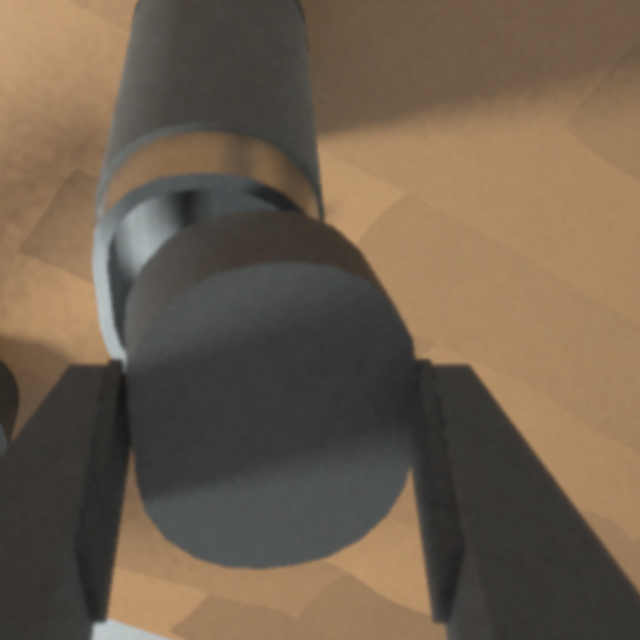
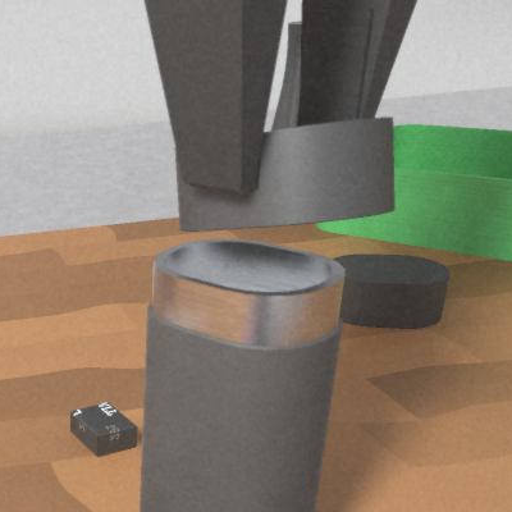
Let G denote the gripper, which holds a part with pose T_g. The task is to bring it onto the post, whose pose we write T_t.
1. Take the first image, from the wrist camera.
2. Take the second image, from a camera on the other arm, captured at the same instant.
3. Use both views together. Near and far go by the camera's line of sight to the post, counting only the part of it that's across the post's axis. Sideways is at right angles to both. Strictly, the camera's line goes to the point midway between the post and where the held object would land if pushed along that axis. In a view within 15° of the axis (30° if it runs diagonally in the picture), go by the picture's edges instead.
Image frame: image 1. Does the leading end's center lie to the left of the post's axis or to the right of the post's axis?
right
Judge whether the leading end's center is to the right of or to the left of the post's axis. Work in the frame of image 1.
right
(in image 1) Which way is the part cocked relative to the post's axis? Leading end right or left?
left
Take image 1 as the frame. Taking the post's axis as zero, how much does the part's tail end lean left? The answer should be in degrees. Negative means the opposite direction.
-7
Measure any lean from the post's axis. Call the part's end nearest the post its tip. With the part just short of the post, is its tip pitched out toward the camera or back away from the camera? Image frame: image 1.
Back away from the camera
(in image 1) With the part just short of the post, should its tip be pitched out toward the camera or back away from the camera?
Out toward the camera
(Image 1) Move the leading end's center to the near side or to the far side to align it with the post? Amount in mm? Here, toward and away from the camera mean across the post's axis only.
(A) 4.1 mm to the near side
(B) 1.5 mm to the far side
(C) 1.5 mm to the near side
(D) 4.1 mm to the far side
A
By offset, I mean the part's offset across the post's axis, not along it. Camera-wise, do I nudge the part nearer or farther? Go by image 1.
nearer
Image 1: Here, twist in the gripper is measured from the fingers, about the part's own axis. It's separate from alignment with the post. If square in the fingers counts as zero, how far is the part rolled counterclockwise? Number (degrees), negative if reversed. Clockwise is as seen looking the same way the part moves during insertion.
1
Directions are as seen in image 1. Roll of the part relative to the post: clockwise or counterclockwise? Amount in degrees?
counterclockwise, 1°
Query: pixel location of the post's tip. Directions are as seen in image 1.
[209, 297]
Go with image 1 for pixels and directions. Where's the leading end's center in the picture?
[255, 359]
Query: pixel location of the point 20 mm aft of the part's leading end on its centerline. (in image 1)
[274, 423]
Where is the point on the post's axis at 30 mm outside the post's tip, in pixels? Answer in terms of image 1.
[203, 425]
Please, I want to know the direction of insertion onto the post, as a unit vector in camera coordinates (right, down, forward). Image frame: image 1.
[-0.02, -0.68, 0.74]
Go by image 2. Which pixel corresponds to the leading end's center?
[282, 220]
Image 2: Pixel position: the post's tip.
[245, 264]
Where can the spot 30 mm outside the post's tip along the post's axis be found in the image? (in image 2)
[256, 146]
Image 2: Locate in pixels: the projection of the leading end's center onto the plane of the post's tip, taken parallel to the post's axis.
[277, 260]
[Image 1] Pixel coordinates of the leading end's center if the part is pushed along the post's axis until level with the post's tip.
[255, 318]
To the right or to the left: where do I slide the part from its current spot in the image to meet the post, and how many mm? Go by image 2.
To the left, 7.6 mm
